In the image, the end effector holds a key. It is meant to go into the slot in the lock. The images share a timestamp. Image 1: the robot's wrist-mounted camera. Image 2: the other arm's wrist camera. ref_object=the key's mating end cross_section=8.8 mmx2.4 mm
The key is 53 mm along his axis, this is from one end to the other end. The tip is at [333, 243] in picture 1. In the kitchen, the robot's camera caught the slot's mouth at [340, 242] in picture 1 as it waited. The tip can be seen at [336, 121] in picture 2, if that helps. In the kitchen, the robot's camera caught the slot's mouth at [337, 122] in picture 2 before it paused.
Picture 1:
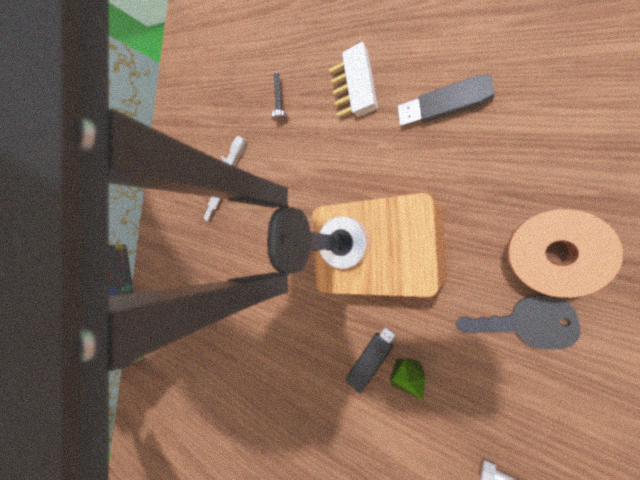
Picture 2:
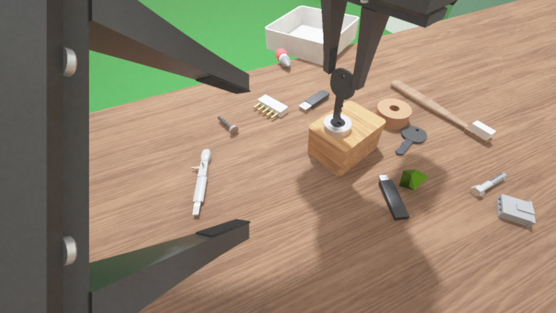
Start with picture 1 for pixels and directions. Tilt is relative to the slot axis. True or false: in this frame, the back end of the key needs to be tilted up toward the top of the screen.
False

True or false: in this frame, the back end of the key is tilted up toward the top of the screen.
True

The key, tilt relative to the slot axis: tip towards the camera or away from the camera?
away

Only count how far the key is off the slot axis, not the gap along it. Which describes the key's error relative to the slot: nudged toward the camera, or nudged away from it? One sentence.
It's nudged away from the camera.

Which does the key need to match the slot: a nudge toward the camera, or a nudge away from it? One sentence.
It needs a nudge toward the camera.

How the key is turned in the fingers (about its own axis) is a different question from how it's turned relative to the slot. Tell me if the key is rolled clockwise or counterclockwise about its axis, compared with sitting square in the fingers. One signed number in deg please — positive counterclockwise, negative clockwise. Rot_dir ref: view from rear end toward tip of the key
0

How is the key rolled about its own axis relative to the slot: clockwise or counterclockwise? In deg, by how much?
clockwise, 3°

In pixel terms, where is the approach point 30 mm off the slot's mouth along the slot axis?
[310, 243]

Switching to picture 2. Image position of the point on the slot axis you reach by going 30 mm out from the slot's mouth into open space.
[342, 96]

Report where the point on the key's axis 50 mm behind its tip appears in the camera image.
[344, 73]

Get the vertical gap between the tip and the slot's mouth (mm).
3 mm

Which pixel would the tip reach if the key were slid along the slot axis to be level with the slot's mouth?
[336, 123]

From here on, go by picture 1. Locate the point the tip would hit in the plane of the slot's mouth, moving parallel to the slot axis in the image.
[335, 243]
